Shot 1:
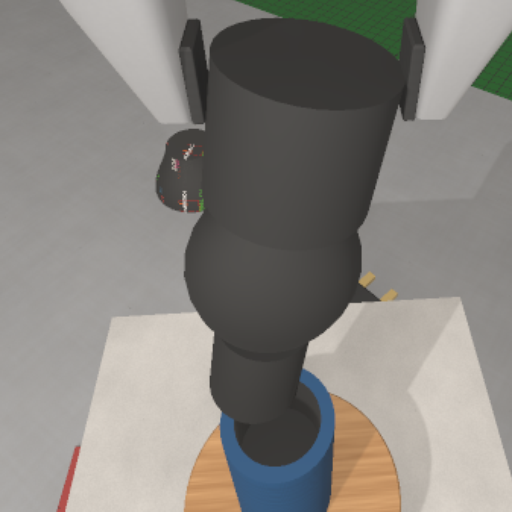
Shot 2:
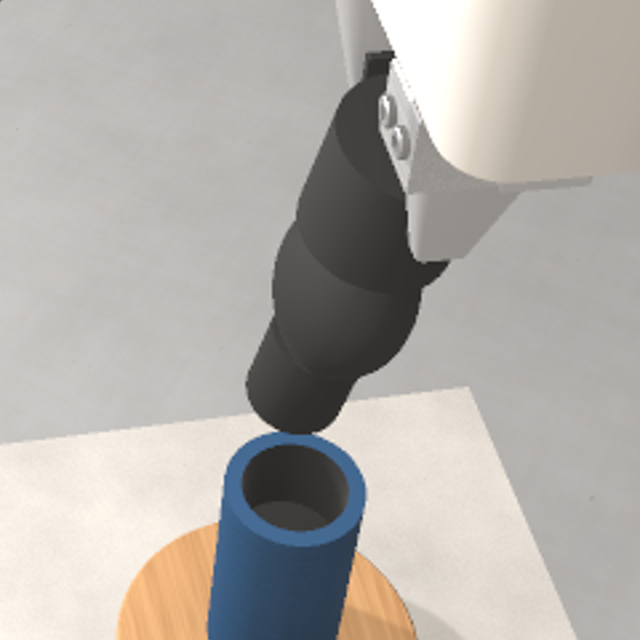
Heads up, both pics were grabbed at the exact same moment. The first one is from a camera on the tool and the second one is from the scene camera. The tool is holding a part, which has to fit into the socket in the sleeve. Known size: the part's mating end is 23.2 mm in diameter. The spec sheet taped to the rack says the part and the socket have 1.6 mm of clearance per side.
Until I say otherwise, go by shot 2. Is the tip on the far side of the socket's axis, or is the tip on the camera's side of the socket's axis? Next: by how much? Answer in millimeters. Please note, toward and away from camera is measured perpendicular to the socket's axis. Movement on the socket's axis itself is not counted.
Far side, 3.7 mm
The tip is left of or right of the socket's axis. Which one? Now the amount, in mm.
Left, 4.1 mm
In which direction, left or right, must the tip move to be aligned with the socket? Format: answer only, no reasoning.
Right
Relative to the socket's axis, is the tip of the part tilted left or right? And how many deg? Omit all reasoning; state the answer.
Left, 10°
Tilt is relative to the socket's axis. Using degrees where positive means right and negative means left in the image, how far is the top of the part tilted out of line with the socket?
10°
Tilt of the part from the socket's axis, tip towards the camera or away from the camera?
Away
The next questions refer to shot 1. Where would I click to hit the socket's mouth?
(277, 418)
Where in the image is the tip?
(253, 383)
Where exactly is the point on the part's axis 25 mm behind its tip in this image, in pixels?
(264, 323)
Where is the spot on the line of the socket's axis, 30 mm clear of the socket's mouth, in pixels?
(272, 372)
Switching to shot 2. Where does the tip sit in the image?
(292, 394)
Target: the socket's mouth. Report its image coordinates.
(295, 486)
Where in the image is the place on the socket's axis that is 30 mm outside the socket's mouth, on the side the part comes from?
(307, 409)
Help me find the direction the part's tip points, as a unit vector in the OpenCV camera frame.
[-0.15, 0.62, 0.77]
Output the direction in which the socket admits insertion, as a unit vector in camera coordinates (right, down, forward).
[-0.01, 0.73, 0.68]
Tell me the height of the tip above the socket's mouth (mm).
30.0 mm
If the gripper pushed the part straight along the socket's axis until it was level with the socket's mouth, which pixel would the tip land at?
(280, 472)
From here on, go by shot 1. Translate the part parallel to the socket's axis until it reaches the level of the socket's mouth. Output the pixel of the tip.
(261, 428)
